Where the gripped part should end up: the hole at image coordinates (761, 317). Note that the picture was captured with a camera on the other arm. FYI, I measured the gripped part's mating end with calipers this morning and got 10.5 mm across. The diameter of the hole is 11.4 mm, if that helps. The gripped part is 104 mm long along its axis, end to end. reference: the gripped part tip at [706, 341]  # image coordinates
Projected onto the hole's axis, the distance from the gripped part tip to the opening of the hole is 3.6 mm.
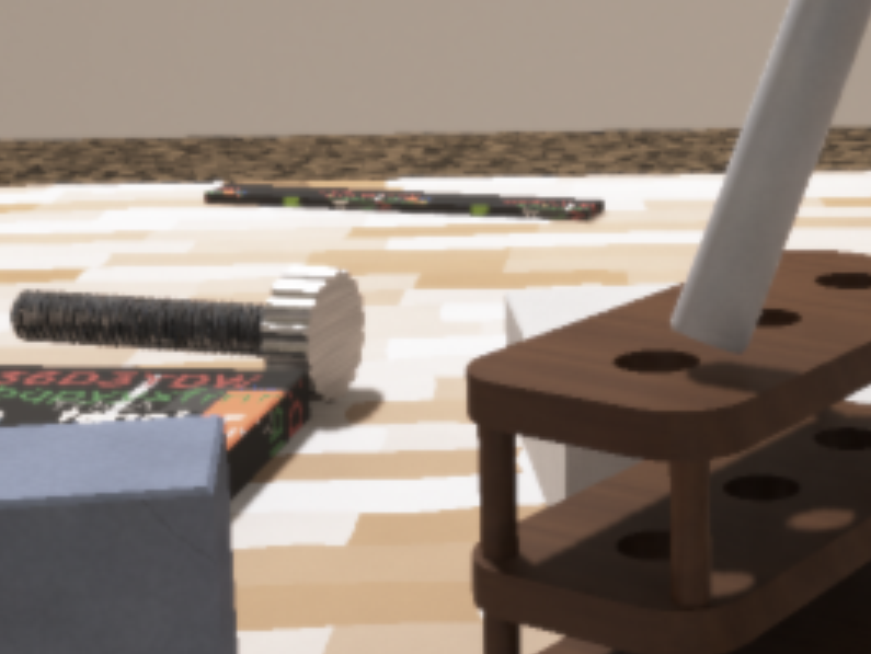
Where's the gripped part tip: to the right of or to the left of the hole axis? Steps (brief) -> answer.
Tip at [706, 341], hole at [761, 317]
Gap along the axis ≈ 3.6 mm
Pushed straight in, it lands at [706, 368]
Its miss has a component of 55.0 px left
Scale that way ≈ 7.36 px/mm
Offset = 55.0 / 7.36 = 7.5 mm
So: left
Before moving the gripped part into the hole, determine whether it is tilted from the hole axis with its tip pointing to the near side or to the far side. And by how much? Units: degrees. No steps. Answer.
12 deg to the near side
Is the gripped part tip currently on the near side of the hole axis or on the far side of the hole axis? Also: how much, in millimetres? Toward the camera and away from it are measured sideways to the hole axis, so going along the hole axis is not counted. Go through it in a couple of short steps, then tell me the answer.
Tip at [706, 341], hole at [761, 317]
Gap along the axis ≈ 3.6 mm
Pushed straight in, it lands at [706, 368]
Its miss has a component of 50.5 px to the near side
Scale that way ≈ 1.89 px/mm
Offset = 50.5 / 1.89 = 26.7 mm
So: 26.7 mm to the near side
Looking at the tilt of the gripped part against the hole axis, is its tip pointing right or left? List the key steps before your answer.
Tip at [706, 341]
30 mm back along its center line: [787, 123]
If it were straight, that would be at [705, 110]
The difference has a component of 82.9 px right
At about 7.86 px/mm, that's 82.9 / 7.86 = 10.5 mm
Its upper end leans asin(10.5 / 30) = 20° that way, so its tip points left
So: left
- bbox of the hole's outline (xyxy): [721, 308, 801, 327]
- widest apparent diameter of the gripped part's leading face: 73 px
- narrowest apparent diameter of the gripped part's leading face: 4 px
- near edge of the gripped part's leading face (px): [708, 344]
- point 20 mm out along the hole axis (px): [761, 179]
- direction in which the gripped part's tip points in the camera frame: [-0.35, 0.94, 0.00]
